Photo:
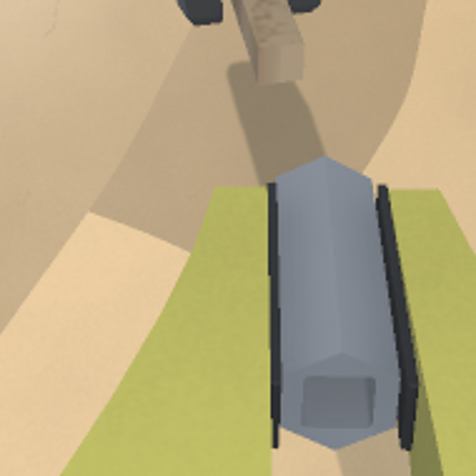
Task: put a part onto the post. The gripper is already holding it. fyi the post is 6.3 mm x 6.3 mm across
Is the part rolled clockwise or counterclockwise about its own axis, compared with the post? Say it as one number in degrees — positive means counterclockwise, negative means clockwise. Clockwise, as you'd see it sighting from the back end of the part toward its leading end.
-1
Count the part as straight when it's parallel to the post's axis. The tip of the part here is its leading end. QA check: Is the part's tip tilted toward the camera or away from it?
The tip is tilted 9° away from the camera.
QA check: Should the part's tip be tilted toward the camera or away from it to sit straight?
The tip should be tilted 9° toward the camera.
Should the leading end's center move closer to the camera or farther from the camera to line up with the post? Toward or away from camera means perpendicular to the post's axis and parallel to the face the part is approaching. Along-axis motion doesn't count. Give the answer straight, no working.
Closer
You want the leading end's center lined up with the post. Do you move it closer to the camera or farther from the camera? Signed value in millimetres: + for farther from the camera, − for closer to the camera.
-1.6
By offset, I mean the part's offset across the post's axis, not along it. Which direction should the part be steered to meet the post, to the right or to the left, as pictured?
It should be steered to the right.
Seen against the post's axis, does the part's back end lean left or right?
Left
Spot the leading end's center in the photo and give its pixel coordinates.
(322, 198)
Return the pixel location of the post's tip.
(281, 64)
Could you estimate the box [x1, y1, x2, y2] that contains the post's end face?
[257, 43, 305, 85]
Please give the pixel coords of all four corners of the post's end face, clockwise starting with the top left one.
(258, 48), (305, 43), (303, 79), (257, 85)
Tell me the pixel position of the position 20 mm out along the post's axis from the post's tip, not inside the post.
(320, 173)
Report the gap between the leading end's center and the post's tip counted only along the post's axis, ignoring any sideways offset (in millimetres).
22.2 mm
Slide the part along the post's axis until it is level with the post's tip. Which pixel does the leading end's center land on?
(278, 74)
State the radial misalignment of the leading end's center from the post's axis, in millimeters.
1.7 mm
